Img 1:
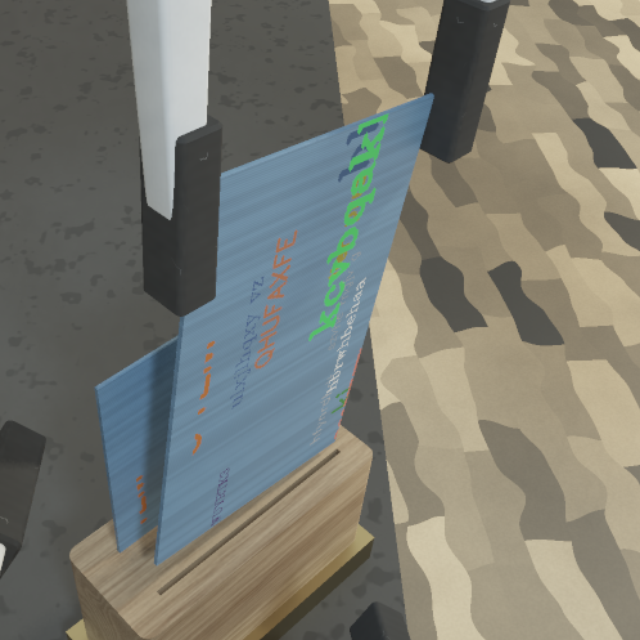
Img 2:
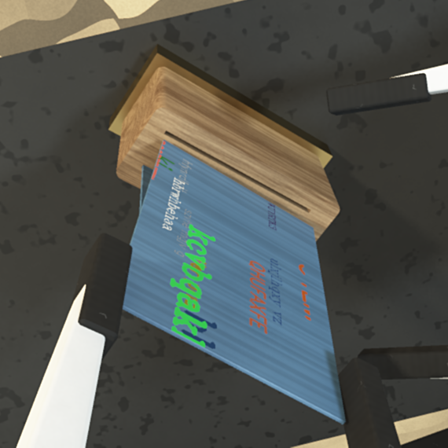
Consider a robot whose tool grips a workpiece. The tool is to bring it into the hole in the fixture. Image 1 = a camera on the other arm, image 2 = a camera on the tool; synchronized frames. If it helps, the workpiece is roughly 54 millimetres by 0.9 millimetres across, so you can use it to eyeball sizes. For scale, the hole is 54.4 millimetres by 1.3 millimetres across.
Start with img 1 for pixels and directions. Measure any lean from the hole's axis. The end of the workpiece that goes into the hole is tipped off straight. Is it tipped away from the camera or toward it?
toward
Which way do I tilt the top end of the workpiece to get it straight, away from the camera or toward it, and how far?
Toward the camera, 5 degrees
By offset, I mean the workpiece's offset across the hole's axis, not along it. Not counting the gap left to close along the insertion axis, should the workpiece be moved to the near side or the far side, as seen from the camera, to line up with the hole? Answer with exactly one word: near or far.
near
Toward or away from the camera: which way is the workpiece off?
Away from the camera
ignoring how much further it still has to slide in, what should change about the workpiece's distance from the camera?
make it closer
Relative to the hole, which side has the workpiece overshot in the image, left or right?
Left
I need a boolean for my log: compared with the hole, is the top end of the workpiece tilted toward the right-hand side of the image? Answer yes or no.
yes
